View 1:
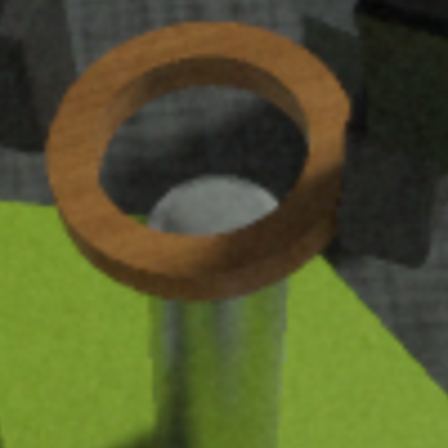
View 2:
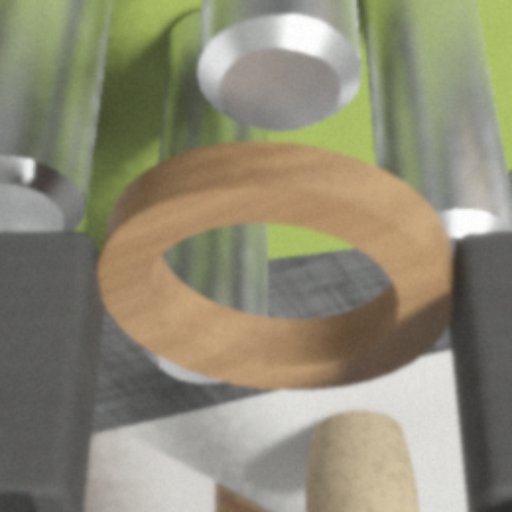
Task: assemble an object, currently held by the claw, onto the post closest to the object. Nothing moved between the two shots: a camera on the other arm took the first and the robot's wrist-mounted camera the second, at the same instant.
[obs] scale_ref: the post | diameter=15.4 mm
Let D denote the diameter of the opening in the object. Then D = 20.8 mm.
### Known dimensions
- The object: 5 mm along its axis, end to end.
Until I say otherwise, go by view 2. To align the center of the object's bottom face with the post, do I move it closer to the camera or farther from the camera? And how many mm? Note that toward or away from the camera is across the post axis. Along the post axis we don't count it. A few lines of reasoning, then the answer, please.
View 2: leading end at (278, 251), post at (279, 90)
View 1: leading end at (205, 172), post at (218, 227)
Let g be the gap along the axis, d the offset away from view 2's camera, and s the offset to the right in view 2
s ≈ -0.2 mm
In view 2 it looks 13.8 mm out along the axis: 0.72 g + 0.69 d = 13.8
In view 1 it looks 5.3 mm out along the axis: 0.52 g - 0.81 d - 0.27 s = 5.3
Solving: g = 15.7 mm, d = 3.6 mm
So: Closer, 3.6 mm

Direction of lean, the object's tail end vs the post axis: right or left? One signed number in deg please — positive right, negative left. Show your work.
Leading end at (278, 251)
10 mm back along its center line: (267, 353)
If it were straight, that would be at (279, 354)
The difference has a component of 11.9 px left
At about 12.52 px/mm, that's 11.9 / 12.52 = 1.0 mm
Its tail end leans asin(1.0 / 10) = 6° that way, so its leading end points right
So: -6
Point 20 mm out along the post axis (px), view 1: (219, 119)
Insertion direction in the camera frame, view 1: [0.01, 0.56, 0.83]
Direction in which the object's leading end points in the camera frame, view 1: [0.10, 0.58, 0.81]
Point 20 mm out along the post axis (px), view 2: (281, 269)
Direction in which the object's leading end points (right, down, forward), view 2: [0.09, -0.72, 0.68]
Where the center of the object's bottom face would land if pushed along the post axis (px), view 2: (277, 116)
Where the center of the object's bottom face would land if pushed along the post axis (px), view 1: (205, 254)
